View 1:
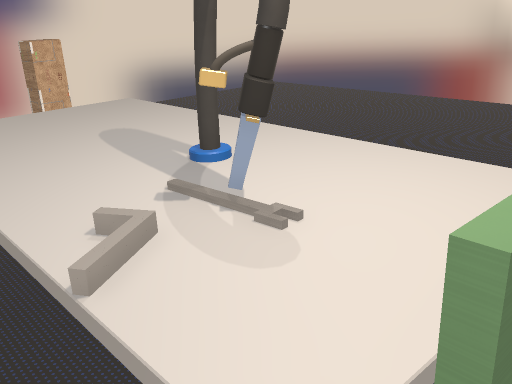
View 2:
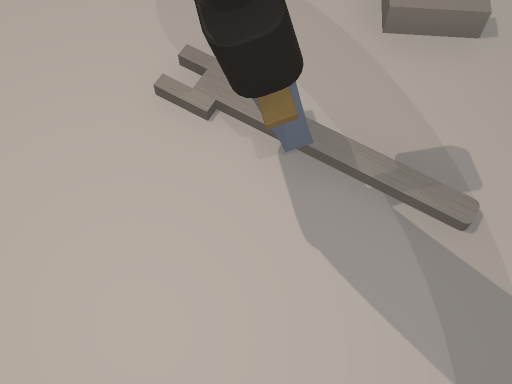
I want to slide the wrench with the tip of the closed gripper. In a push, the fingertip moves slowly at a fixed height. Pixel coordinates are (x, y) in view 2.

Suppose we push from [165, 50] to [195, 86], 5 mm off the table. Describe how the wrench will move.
It slides along with almost no turn.
